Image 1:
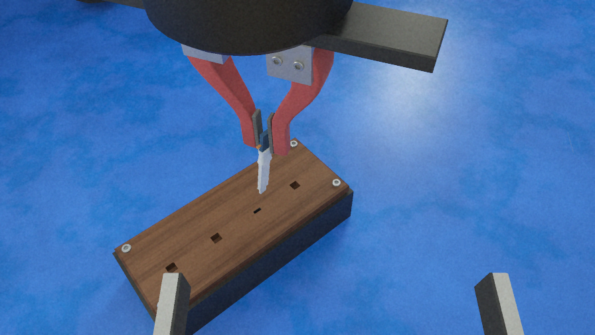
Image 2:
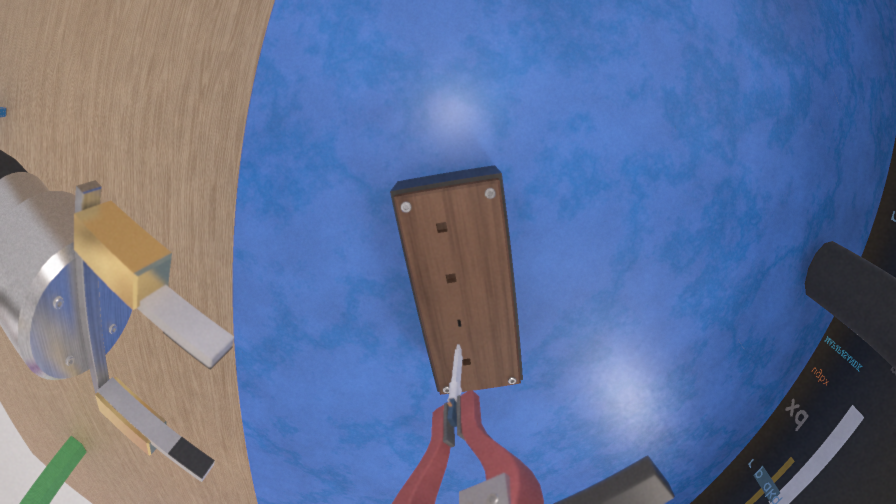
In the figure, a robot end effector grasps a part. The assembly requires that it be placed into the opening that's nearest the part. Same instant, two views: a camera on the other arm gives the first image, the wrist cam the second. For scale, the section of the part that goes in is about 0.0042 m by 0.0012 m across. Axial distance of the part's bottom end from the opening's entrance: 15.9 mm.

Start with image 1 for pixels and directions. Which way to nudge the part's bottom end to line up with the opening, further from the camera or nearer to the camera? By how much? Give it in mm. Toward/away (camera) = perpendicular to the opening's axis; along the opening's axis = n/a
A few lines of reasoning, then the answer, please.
Image 1: tip at (262, 191), opening at (257, 210)
Image 2: tip at (459, 347), opening at (459, 323)
Let g be the gap along the axis, d the offset away from image 1's camera, and s the offset to the right in image 1
s ≈ 4.6 mm
In image 1 it looks 9.7 mm out along the axis: 0.55 g + 0.83 d - 0.01 s = 9.7
In image 2 it looks -0.6 mm across the axis (right is positive): 0.93 d - 0.37 s = -0.6
Solving: g = 15.9 mm, d = 1.2 mm
So: Nearer, 1.2 mm
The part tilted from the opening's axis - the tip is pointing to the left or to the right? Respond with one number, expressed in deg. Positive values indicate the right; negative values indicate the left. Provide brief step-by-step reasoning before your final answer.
Tip at (262, 191)
30 mm back along its center line: (264, 157)
If it were straight, that would be at (257, 156)
The difference has a component of 7.2 px to the right
At about 2.04 px/mm, that's 7.2 / 2.04 = 3.5 mm
Its tail end leans asin(3.5 / 30) = 7° that way, so its tip points to the left
So: -7
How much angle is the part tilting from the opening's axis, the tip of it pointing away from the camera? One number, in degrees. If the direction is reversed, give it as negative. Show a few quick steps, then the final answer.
If it were straight, the part would be seen about 36° from end-on
It's seen about 34° from end-on
Its tail end leans 36 - 34 = 2° nearer to the camera, so its tip points further from the camera
So: 2
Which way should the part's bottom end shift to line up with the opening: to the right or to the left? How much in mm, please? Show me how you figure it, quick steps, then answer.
Tip at (262, 191), opening at (257, 210)
Gap along the axis ≈ 15.9 mm
Pushed straight in, it lands at (264, 207)
Its miss has a component of 8.0 px to the right
Scale that way ≈ 1.75 px/mm
Offset = 8.0 / 1.75 = 4.6 mm
So: Left, 4.6 mm
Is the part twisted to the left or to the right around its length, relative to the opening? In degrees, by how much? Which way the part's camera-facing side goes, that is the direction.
Hard to tell from this view: somewhere between 4° right and 36° right. I'd look again from closer, or from another side.
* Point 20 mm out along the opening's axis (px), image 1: (253, 190)
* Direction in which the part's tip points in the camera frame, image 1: [-0.10, 0.60, 0.79]
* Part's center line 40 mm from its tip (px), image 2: (453, 406)
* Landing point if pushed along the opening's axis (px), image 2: (458, 330)
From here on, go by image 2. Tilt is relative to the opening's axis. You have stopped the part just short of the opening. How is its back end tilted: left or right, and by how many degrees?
Left, 5°
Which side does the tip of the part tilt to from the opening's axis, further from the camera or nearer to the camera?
Nearer
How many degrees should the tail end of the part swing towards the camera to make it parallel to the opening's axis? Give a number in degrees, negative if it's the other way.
5
